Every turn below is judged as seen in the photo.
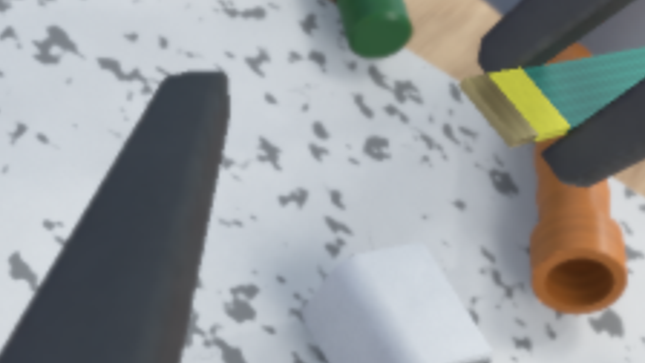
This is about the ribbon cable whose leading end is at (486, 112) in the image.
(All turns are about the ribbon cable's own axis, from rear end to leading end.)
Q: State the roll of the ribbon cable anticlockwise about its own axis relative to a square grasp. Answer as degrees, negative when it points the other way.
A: +6
